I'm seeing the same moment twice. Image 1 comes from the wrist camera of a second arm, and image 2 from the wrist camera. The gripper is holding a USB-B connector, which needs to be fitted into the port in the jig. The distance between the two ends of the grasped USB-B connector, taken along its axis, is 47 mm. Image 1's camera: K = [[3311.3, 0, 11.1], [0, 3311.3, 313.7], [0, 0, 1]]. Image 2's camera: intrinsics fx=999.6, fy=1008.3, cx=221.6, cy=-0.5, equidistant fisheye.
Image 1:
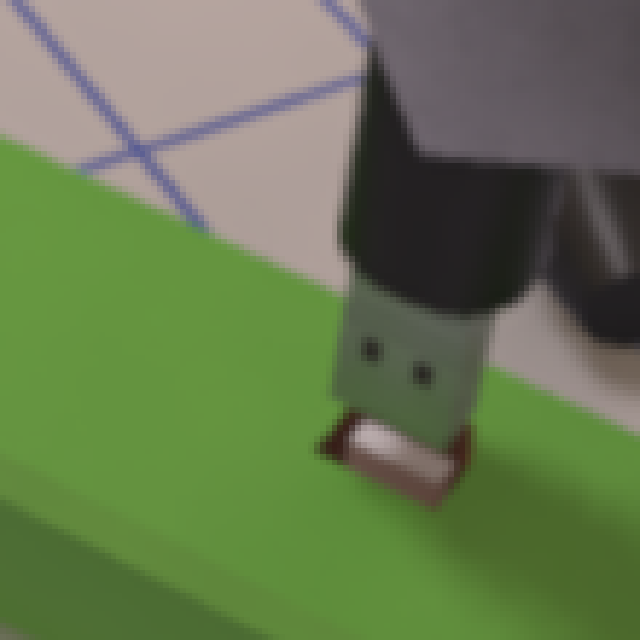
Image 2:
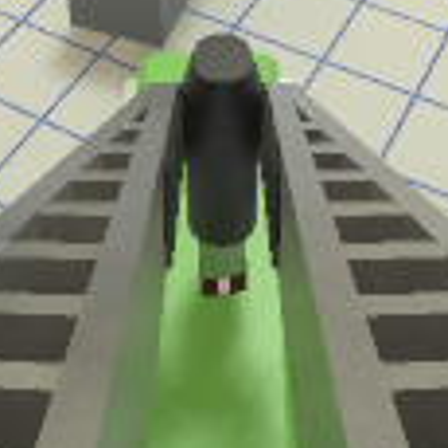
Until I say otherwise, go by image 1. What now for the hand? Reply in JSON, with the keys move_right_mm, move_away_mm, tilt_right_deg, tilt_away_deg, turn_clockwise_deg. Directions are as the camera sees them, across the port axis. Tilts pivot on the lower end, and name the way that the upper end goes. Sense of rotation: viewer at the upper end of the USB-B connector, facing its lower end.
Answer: {"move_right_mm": 0.1, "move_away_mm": 0.4, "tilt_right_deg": 0, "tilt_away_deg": 0, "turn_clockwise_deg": 0}
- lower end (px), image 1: (412, 392)
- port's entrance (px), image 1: (403, 442)
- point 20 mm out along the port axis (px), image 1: (448, 211)
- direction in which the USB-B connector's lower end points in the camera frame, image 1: [-0.05, 0.71, 0.70]
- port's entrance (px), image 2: (223, 274)
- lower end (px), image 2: (221, 258)
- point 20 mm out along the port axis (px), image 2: (224, 204)
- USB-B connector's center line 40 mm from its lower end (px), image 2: (222, 94)
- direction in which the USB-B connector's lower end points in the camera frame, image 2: [0.00, 0.74, 0.67]
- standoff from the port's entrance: 4.9 mm
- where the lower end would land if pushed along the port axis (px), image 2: (221, 274)
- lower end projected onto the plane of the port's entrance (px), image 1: (402, 446)
